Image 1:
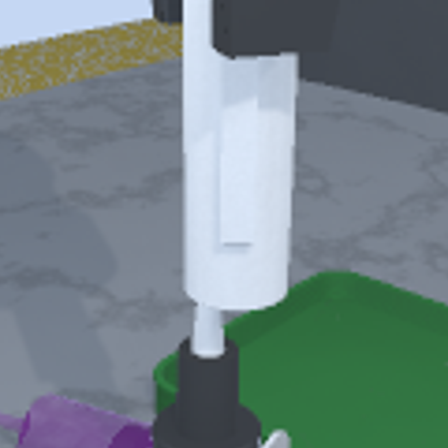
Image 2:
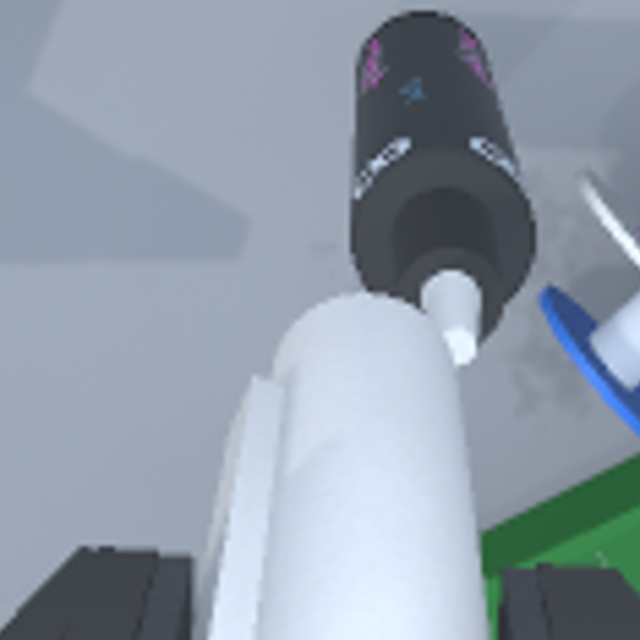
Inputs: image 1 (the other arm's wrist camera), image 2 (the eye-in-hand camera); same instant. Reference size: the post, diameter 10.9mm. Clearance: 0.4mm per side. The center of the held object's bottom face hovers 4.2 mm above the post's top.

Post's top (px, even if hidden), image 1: (209, 293)
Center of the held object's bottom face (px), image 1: (235, 288)
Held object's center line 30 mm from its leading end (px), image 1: (239, 91)
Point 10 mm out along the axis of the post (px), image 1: (209, 234)
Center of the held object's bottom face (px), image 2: (364, 382)
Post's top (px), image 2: (456, 347)
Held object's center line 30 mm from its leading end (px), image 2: (362, 599)
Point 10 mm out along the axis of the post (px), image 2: (463, 402)
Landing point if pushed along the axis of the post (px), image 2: (364, 359)
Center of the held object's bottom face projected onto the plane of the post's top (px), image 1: (235, 313)
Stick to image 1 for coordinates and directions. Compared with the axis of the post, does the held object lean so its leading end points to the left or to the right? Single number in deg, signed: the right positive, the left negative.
0
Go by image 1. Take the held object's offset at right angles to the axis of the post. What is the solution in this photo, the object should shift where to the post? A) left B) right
A
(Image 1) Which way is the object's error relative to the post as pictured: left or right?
Right
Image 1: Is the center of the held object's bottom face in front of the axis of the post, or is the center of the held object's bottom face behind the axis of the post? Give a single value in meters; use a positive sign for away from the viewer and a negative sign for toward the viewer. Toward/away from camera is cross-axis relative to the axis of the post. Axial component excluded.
-0.007
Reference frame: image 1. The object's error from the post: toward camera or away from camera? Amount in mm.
Toward camera, 7 mm.
